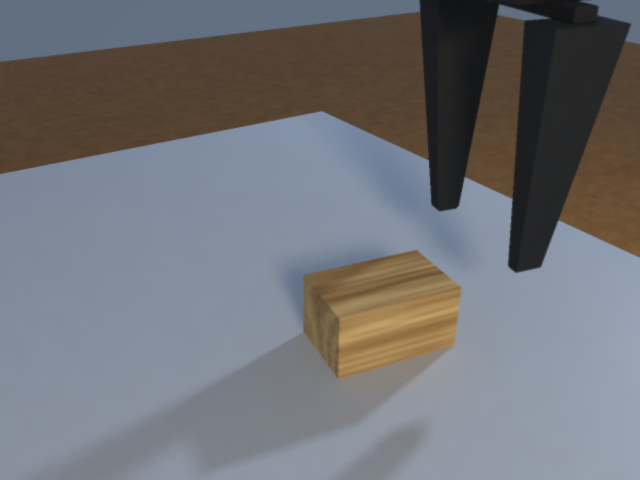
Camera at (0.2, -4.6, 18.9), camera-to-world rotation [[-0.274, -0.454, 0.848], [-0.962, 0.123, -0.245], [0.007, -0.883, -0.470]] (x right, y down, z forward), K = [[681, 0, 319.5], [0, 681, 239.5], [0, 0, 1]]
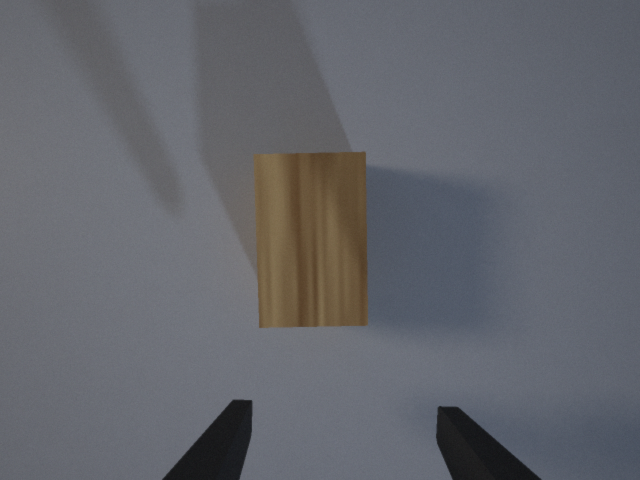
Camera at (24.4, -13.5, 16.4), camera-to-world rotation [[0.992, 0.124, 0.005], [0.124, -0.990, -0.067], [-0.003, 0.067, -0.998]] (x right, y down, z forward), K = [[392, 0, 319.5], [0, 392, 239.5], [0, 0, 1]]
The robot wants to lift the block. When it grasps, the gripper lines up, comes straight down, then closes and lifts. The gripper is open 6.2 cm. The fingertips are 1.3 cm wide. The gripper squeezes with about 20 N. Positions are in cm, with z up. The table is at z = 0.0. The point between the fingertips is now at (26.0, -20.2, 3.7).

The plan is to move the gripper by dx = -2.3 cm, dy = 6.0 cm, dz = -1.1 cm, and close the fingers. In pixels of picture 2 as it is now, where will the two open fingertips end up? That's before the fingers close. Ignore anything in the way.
(211, 229) and (387, 234)

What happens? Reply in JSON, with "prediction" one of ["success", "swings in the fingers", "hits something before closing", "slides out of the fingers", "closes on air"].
{"prediction": "success"}

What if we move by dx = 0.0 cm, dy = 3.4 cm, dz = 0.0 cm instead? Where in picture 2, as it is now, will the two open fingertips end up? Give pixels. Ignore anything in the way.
(264, 317) and (452, 323)
